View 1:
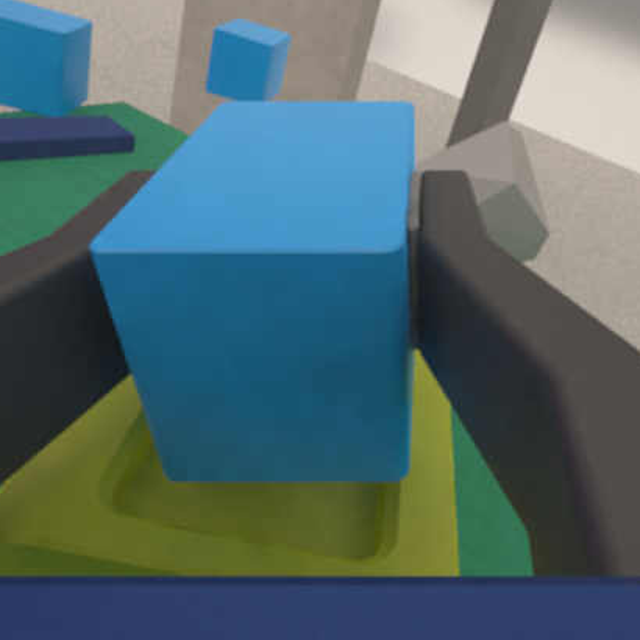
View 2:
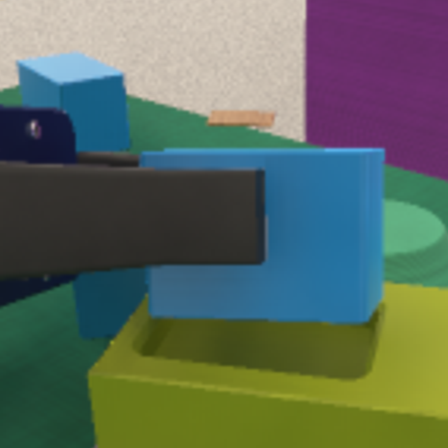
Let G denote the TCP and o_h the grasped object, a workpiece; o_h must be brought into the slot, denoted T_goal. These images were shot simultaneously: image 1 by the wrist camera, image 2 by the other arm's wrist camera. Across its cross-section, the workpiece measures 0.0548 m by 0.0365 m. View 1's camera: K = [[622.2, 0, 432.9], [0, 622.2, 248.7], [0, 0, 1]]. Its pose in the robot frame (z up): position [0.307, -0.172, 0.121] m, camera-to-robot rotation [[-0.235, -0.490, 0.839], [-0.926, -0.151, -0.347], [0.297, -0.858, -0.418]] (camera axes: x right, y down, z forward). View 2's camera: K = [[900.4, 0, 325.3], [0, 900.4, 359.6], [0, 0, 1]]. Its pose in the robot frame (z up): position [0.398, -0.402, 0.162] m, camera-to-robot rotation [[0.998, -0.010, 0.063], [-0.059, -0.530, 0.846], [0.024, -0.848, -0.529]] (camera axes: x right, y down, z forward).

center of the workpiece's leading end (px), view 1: (315, 358)
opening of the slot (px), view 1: (288, 395)
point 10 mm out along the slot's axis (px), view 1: (299, 352)
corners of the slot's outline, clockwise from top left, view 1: (224, 288), (399, 332), (384, 556), (102, 500)
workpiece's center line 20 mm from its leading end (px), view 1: (303, 267)
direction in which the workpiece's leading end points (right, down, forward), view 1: [0.00, 0.86, 0.51]
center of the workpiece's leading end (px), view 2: (271, 306)
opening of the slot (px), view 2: (264, 324)
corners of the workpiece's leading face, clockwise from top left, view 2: (146, 317), (192, 292), (383, 297), (366, 324)
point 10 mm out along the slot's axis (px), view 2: (263, 291)
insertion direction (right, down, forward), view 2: [-0.02, 0.85, 0.53]
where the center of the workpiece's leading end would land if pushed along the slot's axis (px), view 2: (271, 331)
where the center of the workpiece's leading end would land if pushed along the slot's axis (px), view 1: (306, 389)
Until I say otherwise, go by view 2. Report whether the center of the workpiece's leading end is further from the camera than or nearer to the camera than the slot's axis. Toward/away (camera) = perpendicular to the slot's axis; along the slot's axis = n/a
nearer
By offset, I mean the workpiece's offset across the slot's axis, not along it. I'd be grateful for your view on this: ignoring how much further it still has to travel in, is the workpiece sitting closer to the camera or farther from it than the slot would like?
closer
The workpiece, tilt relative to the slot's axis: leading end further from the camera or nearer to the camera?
nearer
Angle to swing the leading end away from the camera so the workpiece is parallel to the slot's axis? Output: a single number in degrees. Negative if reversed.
18
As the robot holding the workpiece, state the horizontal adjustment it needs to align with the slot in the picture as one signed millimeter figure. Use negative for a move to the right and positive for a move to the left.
+1.9 mm
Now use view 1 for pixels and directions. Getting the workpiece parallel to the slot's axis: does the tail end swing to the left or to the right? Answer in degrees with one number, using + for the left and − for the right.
-17
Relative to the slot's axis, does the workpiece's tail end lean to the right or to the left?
left
